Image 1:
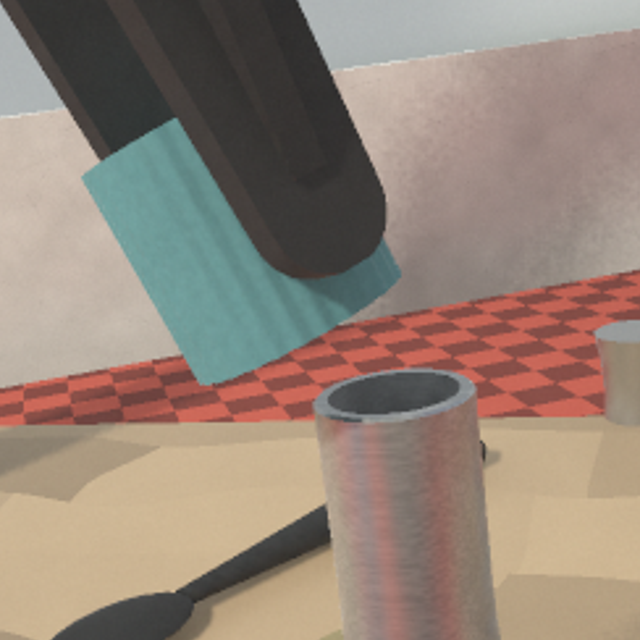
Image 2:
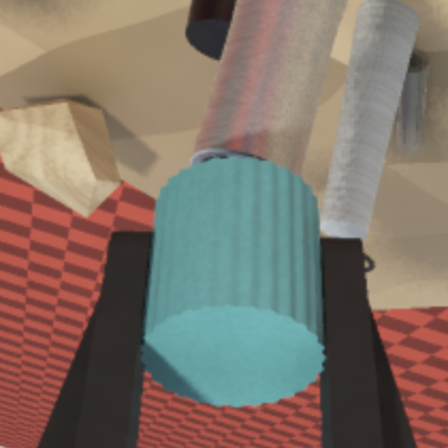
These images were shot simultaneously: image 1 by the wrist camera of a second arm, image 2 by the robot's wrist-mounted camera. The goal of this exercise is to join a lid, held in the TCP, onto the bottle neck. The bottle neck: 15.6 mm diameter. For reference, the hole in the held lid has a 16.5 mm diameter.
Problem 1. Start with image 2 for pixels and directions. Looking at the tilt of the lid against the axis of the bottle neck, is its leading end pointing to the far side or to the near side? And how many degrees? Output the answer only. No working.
19 degrees to the far side
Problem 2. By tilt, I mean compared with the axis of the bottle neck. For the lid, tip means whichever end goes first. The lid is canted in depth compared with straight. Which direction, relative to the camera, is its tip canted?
Away from the camera
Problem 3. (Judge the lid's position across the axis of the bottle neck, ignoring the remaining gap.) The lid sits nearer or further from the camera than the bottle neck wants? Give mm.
Nearer, 8.2 mm.
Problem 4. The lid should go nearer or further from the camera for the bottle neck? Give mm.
Further, 8.2 mm.
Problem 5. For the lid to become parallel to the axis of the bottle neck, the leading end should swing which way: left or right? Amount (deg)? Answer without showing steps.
11 degrees right
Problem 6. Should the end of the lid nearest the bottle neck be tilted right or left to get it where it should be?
right
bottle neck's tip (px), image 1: (393, 392)
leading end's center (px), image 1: (299, 327)
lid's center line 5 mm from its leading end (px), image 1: (273, 279)
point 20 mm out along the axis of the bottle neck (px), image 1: (369, 180)
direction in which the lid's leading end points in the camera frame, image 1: [0.47, 0.85, 0.22]
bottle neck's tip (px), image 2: (242, 177)
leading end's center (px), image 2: (237, 211)
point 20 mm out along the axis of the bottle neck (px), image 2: (204, 318)
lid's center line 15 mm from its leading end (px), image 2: (234, 313)
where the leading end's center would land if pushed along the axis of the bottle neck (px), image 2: (252, 155)
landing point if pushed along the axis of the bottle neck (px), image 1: (311, 409)
